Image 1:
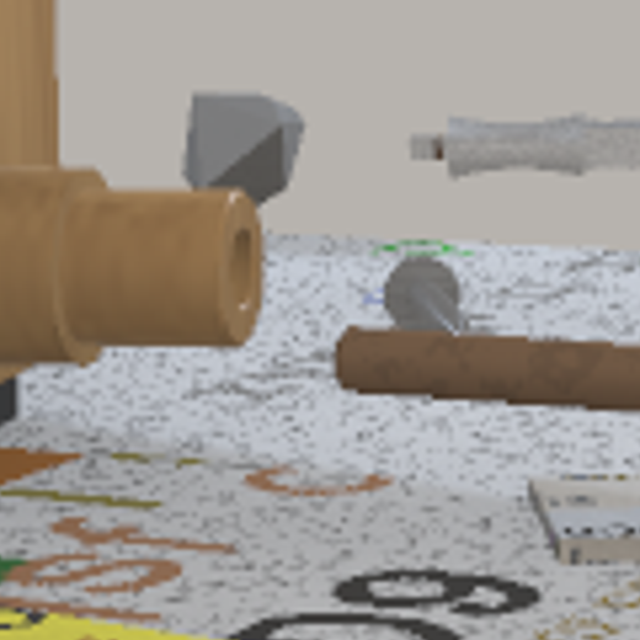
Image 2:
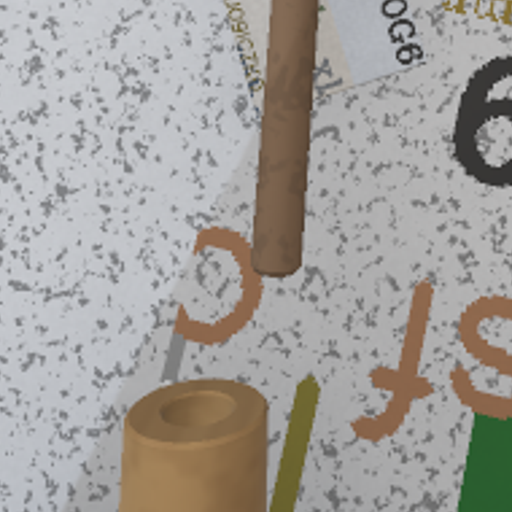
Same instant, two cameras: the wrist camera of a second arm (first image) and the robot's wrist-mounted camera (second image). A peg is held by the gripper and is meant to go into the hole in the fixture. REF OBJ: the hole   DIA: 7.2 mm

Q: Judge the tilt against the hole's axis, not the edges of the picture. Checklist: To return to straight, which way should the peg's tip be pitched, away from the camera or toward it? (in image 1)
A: The tip should be pitched 3° toward the camera.
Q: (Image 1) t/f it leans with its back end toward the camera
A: true
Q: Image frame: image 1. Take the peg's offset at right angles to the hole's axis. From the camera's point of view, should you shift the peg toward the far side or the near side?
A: The far side
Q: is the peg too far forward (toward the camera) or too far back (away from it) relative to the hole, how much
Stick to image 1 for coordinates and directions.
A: too far forward, 5.6 mm
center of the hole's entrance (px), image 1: (242, 269)
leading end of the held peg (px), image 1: (341, 358)
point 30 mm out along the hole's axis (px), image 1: (563, 274)
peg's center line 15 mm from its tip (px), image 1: (504, 369)
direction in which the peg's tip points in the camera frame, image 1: [-0.95, -0.03, 0.31]
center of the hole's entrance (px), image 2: (197, 408)
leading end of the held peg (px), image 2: (275, 271)
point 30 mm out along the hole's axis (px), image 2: (209, 108)
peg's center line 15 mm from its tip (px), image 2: (285, 135)
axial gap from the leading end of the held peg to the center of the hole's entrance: 11.2 mm
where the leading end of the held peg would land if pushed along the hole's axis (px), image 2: (272, 378)
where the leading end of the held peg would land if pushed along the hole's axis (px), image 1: (222, 355)
